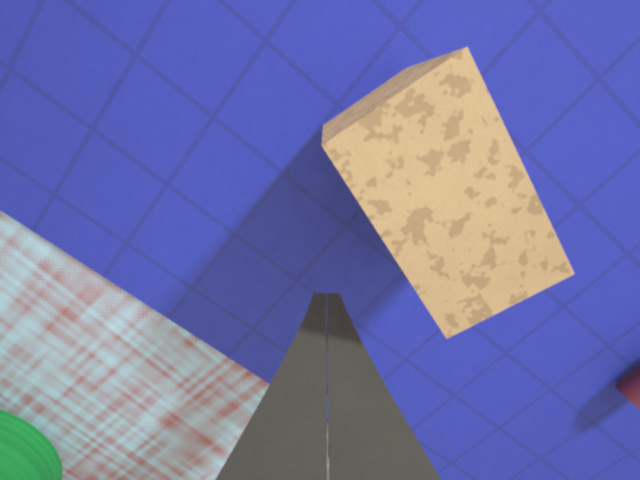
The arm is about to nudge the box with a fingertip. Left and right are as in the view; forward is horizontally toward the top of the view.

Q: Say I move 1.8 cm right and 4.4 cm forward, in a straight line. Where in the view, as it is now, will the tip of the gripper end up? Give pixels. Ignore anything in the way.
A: (379, 201)

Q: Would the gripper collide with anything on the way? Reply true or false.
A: true
